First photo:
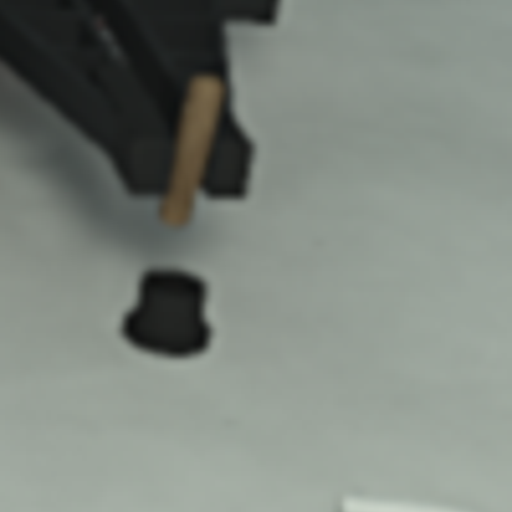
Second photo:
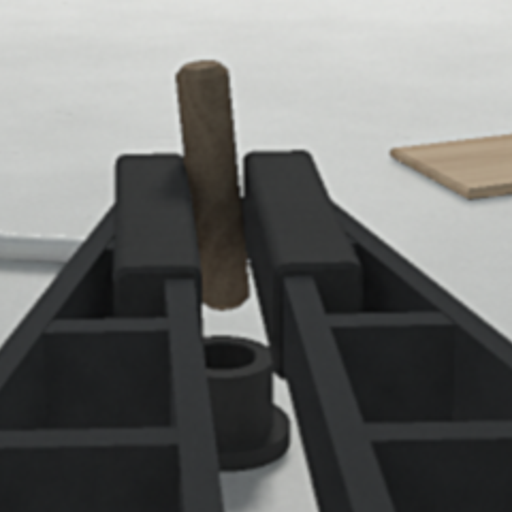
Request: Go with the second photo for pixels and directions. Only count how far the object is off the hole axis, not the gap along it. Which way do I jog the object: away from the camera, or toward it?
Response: away
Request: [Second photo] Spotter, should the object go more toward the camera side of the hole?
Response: No
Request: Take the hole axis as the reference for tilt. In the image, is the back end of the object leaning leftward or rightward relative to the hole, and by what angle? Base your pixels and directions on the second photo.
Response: Leftward, 5°
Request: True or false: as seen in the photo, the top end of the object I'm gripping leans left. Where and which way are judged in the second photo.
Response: True
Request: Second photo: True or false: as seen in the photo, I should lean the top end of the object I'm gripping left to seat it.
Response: False
